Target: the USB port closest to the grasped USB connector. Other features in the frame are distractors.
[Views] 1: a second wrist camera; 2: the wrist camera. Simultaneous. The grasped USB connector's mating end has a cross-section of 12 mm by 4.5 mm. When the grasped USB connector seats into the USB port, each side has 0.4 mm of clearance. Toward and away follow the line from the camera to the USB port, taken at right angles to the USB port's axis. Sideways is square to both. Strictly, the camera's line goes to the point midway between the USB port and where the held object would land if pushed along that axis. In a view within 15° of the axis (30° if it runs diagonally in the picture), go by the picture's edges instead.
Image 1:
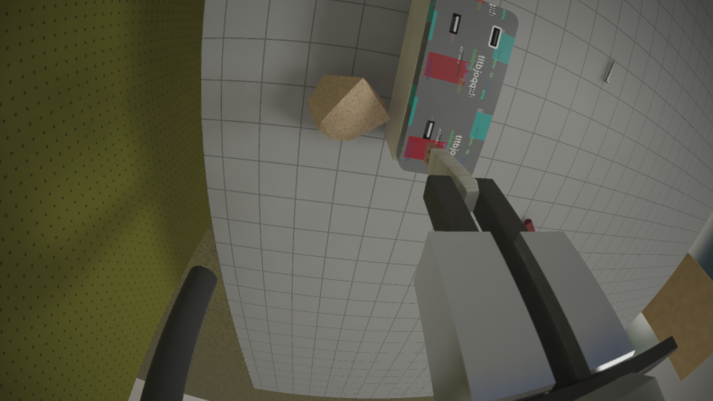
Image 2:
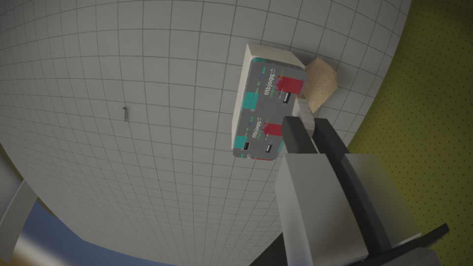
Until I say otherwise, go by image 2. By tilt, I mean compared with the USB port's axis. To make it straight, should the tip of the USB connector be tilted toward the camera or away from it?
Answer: The tip should be tilted 5.4° toward the camera.
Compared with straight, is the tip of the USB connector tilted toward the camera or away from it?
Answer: The tip is tilted 5.4° away from the camera.
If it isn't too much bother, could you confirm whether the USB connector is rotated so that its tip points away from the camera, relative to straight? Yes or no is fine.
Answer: Yes
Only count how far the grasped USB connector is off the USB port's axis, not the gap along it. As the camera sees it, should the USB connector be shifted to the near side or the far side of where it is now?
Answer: the far side
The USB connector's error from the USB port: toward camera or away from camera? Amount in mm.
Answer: Toward camera, 4 mm.
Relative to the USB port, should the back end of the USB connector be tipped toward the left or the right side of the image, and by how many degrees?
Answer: Toward the right side, 5.7 degrees
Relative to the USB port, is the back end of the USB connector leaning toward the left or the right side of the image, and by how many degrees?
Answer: Toward the left side, 5.7 degrees
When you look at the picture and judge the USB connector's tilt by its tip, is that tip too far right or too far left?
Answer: The tip is too far right.
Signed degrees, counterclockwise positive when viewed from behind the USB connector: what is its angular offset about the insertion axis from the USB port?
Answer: +6.1
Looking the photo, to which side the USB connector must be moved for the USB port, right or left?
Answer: Left
